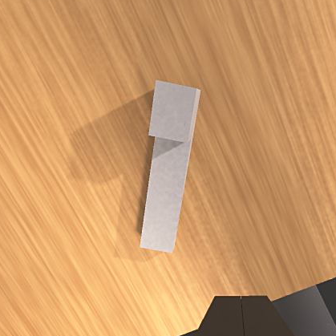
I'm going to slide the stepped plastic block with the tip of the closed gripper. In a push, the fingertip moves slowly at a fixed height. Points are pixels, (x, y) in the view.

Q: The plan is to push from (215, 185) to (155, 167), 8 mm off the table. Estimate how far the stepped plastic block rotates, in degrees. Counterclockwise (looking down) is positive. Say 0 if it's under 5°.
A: -31
